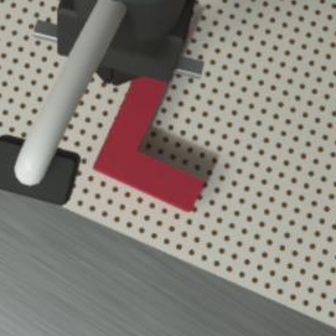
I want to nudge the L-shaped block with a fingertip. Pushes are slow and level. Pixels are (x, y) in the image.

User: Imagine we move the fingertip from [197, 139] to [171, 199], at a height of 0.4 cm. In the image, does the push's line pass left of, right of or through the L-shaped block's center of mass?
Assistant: Right of it

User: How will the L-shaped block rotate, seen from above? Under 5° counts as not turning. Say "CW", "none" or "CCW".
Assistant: CW
